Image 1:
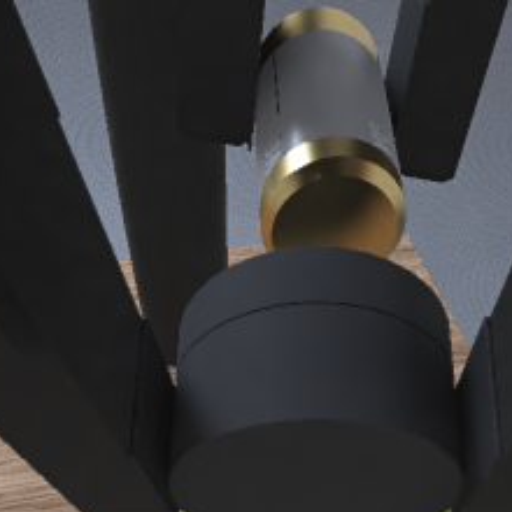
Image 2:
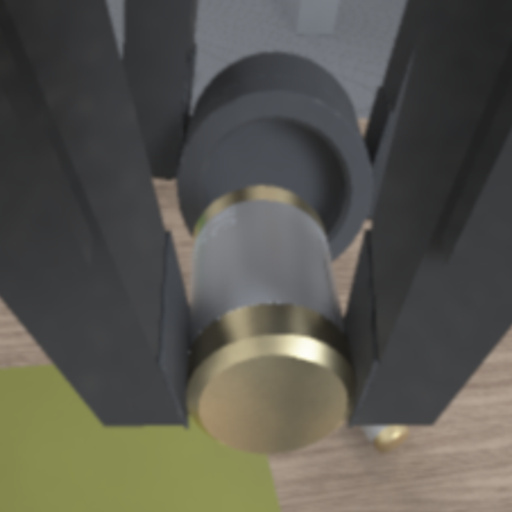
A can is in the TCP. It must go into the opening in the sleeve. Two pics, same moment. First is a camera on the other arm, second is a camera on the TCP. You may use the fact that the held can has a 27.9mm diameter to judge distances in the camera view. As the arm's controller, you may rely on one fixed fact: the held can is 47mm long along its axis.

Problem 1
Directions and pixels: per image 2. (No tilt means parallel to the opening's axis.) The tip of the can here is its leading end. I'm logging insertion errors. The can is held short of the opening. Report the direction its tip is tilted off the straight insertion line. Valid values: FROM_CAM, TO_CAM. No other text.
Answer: TO_CAM
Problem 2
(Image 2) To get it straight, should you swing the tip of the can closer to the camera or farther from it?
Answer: farther
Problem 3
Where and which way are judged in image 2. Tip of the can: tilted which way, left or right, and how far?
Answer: 3° to the left
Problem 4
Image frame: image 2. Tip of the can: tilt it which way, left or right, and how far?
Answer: 3° to the right
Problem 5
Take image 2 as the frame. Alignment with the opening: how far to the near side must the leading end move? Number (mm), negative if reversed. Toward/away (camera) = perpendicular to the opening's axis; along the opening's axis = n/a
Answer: -2.2
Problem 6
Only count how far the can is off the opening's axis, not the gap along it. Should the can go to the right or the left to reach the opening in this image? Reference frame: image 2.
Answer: The right
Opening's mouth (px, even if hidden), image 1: [314, 351]
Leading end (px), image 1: [334, 235]
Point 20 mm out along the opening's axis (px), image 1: [313, 262]
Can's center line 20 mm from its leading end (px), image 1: [325, 162]
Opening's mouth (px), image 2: [274, 198]
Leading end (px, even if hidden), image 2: [258, 244]
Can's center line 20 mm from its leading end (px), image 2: [264, 304]
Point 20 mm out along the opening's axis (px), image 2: [275, 240]
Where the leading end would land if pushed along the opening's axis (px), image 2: [259, 189]
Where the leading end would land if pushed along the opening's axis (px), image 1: [336, 345]
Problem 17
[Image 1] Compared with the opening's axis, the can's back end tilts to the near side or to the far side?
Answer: Far side
